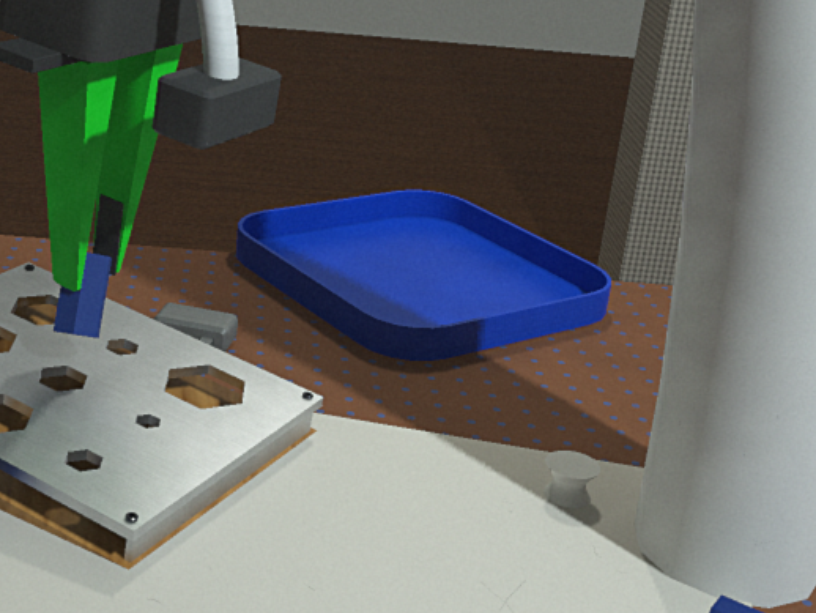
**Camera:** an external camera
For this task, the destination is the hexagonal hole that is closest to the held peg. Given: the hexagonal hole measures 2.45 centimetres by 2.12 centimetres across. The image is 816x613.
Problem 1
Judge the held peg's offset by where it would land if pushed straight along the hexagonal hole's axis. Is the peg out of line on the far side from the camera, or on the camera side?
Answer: On the far side from the camera, 10.6 mm.

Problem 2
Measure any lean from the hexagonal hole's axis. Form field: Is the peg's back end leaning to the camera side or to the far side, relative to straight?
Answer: The back end leans 30° to the far side.

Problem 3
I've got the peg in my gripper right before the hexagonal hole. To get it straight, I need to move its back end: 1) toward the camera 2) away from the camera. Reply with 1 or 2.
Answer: 1

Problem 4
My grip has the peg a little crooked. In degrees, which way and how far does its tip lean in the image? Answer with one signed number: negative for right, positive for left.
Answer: 3°

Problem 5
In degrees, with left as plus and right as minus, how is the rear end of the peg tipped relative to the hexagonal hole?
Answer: -3°

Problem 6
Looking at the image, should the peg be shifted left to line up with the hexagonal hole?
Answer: Yes

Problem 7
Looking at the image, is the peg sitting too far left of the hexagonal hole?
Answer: No
